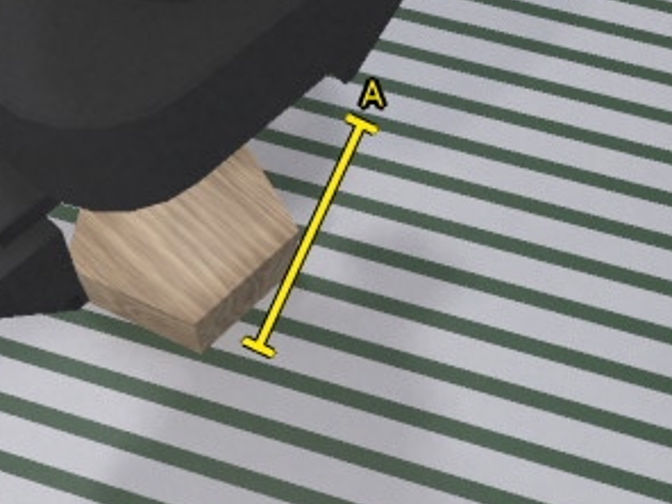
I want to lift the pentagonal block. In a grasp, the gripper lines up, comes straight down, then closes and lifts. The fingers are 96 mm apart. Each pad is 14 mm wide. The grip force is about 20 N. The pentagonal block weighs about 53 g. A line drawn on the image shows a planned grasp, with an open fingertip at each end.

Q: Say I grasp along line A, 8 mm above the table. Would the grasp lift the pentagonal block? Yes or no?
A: No
